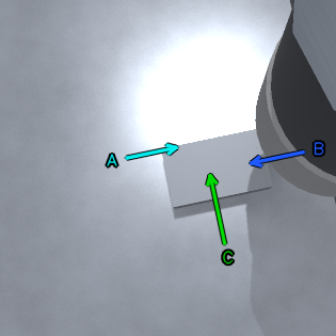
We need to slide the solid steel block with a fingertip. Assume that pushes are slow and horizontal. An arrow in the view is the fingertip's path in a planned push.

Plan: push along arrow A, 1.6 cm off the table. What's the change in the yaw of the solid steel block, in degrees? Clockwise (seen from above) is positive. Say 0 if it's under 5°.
8

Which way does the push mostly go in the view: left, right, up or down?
right

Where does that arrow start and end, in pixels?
From [127, 157] to [176, 147]
